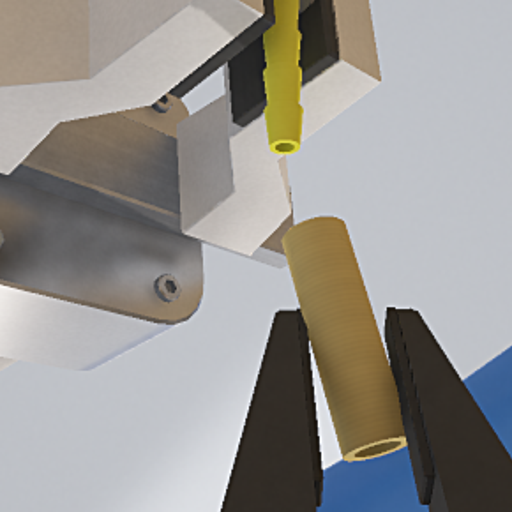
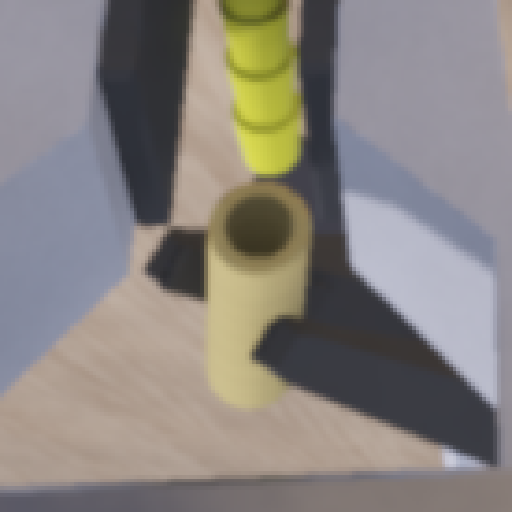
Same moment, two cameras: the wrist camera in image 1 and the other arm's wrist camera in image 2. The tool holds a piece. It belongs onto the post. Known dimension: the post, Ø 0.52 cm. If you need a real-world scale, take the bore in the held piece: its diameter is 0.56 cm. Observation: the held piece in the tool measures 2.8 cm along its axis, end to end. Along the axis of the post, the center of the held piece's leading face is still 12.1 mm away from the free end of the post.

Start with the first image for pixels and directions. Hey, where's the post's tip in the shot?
(284, 147)

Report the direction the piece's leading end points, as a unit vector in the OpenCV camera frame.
[-0.25, -0.90, 0.37]

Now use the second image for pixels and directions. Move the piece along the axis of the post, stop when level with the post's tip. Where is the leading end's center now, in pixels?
(247, 127)

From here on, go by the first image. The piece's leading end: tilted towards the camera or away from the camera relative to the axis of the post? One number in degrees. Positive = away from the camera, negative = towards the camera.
3.5

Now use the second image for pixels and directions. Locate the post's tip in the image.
(271, 153)

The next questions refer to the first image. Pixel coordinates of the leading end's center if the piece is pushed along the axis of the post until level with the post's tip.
(310, 145)

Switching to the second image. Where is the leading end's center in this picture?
(259, 226)

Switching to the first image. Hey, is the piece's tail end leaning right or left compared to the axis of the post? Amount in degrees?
12.9° right

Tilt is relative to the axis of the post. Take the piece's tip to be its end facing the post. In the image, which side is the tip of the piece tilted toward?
Left

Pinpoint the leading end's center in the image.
(313, 231)

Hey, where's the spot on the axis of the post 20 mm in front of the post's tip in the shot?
(288, 293)

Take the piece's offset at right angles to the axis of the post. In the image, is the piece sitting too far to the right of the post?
Yes

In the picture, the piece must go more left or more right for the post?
More left

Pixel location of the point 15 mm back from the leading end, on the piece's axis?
(345, 341)

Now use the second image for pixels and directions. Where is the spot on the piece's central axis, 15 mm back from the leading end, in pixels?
(255, 303)

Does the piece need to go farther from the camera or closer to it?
Closer to the camera, by 3 mm.

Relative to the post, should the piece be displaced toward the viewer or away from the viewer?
Toward the viewer
